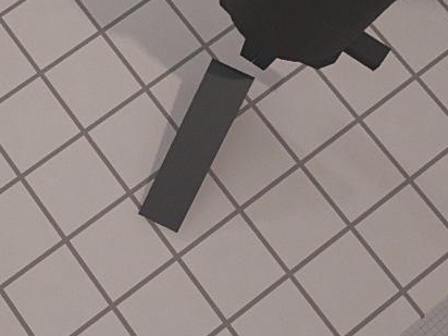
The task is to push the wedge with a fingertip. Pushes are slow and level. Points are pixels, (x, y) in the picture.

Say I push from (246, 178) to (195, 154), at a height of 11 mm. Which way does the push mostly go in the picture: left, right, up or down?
left

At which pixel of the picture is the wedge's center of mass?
(201, 131)

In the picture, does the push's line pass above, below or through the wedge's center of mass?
Below it

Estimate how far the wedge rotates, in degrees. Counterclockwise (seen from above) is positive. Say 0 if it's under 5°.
-26
